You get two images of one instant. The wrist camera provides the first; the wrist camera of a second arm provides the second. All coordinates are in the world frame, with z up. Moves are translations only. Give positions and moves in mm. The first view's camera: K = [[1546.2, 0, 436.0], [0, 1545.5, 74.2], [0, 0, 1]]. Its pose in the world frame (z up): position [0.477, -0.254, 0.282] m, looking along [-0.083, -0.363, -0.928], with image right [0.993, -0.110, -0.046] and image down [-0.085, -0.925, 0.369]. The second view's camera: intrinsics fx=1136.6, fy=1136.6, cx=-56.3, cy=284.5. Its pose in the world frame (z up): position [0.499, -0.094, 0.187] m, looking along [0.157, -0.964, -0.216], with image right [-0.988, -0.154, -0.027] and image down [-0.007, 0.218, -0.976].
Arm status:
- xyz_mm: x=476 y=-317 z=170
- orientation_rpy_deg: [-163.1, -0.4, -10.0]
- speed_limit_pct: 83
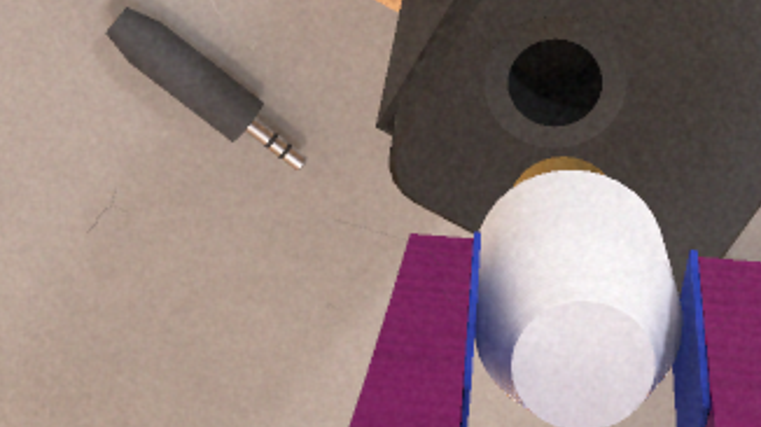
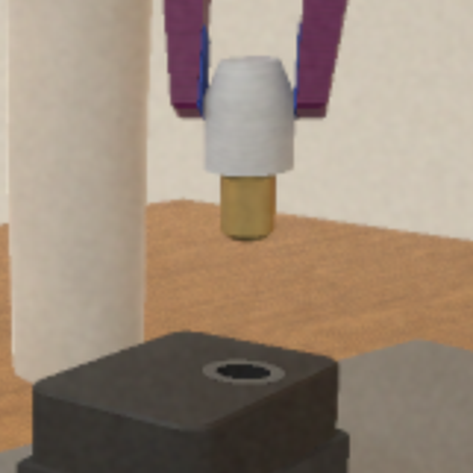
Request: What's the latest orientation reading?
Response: [-163.1, -0.4, -10.0]
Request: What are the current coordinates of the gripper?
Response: x=476 y=-317 z=170
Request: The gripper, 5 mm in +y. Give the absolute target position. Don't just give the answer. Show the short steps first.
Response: Now at x=476 y=-317 z=170
Move by x=0 y=5 z=0
x: 476 + 0 = 476
y: -317 + 5 = -312
z: 170 + 0 = 170
Final answer: x=476 y=-312 z=170
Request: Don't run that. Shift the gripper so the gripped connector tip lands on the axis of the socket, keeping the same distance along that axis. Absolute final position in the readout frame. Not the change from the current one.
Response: x=476 y=-316 z=170
